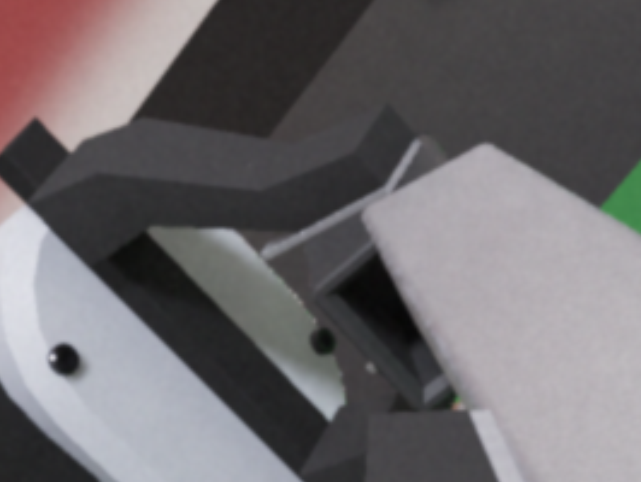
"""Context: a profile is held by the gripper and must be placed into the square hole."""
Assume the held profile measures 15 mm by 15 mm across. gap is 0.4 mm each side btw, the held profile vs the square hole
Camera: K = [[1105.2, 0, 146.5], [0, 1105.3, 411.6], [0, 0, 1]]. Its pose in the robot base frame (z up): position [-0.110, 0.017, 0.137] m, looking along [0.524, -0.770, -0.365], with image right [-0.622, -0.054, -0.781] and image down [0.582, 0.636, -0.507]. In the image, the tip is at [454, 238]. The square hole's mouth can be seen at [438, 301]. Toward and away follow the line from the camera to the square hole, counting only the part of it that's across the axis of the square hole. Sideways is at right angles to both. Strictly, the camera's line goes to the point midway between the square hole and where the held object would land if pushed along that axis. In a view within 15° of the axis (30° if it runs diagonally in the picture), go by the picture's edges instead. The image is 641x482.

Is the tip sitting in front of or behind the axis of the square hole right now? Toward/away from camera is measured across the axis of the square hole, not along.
In front

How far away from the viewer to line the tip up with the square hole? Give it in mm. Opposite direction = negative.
6.6

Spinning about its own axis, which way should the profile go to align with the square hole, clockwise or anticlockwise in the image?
It should go anticlockwise.

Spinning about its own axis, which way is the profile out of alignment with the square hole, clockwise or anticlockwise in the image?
It's out clockwise.

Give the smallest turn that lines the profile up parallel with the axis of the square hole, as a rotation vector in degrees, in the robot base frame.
[-2, 0, -4]

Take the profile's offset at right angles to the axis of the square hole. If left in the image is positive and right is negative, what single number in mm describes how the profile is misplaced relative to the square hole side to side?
-4.5 mm

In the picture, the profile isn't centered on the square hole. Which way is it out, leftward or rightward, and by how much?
Rightward, 4.5 mm

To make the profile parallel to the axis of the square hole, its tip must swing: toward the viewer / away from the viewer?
Toward

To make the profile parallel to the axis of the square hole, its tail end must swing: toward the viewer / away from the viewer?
Away

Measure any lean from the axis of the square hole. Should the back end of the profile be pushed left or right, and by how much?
Left, 3°

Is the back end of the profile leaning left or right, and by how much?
Right, 3°
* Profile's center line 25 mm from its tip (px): [512, 302]
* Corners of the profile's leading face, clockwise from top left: [358, 212], [490, 139], [549, 264], [420, 331]
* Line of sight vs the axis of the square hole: 22°
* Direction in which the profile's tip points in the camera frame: [0.06, -0.36, 0.93]
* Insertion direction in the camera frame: [0.07, -0.43, 0.90]
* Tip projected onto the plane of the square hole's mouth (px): [450, 231]
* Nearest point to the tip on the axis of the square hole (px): [442, 309]
